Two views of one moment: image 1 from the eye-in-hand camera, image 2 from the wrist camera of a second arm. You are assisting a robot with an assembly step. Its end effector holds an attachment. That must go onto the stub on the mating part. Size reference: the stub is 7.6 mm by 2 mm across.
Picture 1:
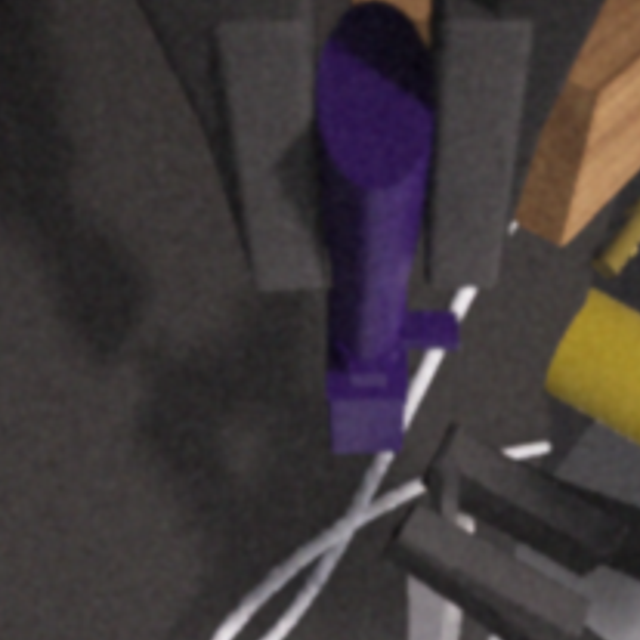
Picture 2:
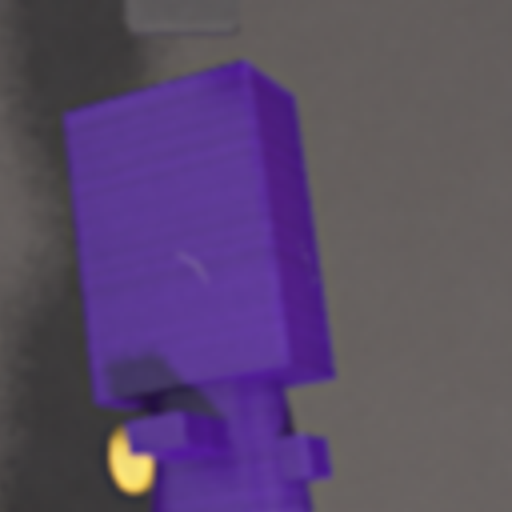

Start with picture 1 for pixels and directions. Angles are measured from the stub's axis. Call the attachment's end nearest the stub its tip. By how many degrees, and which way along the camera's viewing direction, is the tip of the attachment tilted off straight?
9° away from the camera
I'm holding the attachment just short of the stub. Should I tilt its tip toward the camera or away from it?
Toward the camera.
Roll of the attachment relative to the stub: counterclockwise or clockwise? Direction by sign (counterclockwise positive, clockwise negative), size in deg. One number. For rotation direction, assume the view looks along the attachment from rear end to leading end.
24
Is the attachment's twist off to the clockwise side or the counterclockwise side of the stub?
counterclockwise
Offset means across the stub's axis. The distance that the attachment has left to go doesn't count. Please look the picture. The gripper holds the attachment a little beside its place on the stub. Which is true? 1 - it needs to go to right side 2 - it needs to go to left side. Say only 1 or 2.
1
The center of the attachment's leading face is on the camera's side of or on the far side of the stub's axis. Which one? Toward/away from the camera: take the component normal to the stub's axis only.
far side
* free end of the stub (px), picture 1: (448, 443)
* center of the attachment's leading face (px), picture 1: (365, 402)
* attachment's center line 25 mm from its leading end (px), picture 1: (367, 334)
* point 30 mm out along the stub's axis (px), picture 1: (455, 329)
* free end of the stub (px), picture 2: (183, 34)
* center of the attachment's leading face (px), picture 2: (179, 102)
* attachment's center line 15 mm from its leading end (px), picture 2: (204, 292)
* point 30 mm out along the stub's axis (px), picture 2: (180, 481)
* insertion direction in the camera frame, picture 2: [0.01, -1.00, 0.00]
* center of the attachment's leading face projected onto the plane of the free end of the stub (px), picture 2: (179, 82)
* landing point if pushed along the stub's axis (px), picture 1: (365, 407)
